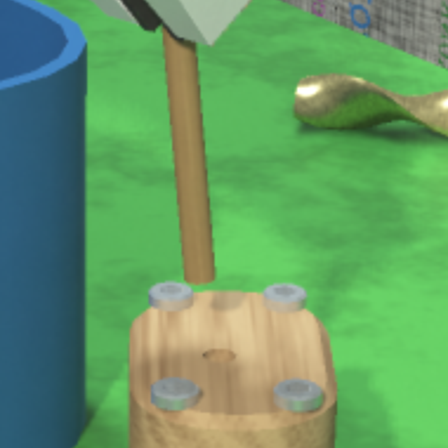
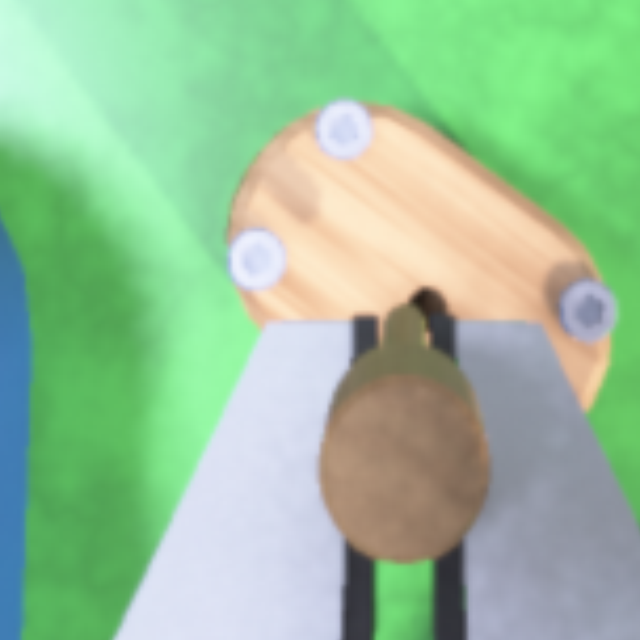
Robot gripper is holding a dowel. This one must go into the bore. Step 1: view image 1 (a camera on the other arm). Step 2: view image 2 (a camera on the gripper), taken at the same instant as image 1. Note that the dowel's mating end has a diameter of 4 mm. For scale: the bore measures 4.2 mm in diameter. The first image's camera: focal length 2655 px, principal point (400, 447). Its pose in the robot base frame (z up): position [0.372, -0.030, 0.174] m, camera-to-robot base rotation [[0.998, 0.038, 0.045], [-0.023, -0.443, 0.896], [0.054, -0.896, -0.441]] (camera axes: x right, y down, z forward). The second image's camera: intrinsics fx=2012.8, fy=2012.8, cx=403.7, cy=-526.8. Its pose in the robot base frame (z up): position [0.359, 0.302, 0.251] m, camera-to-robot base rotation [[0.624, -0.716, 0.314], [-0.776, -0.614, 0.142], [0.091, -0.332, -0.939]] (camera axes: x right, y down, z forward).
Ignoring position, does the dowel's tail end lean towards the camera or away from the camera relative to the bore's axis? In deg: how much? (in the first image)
2° away
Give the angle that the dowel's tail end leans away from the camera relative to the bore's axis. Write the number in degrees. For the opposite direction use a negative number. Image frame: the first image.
2
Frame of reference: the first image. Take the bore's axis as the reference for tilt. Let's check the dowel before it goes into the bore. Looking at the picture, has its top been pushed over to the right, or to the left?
Left
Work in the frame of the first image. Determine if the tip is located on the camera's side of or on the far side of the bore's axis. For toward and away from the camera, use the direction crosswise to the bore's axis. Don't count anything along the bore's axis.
Far side
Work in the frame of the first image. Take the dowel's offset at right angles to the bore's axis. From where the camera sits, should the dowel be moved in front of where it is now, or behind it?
in front
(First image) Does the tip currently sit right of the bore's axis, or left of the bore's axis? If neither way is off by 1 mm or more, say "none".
Left
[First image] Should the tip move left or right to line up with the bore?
Right
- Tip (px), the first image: (200, 279)
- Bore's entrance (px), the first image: (219, 355)
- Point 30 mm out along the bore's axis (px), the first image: (225, 131)
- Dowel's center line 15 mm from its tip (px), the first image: (190, 165)
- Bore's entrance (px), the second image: (427, 309)
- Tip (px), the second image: (404, 326)
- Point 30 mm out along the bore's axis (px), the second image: (462, 329)
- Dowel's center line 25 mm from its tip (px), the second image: (404, 365)
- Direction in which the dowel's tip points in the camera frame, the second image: [0.00, 0.28, 0.96]
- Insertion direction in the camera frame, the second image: [-0.09, 0.33, 0.94]
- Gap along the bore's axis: 9.6 mm
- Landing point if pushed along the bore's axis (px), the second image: (395, 320)
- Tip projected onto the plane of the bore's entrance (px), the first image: (198, 348)
